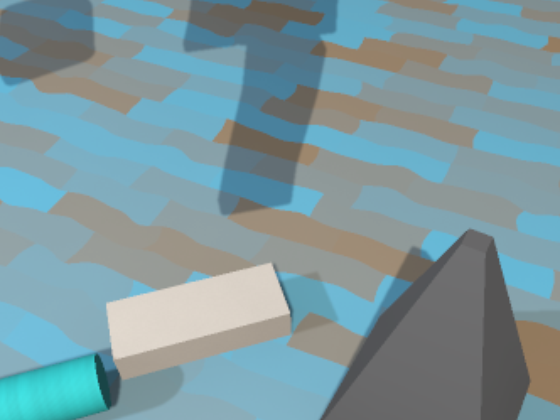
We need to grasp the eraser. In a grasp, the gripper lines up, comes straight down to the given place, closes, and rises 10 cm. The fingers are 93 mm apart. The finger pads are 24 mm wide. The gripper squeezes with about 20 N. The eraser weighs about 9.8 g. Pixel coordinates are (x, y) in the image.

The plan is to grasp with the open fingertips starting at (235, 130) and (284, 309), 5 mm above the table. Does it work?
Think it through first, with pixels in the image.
Way in: a finger hits the eraser at (250, 324).
Answer: No.
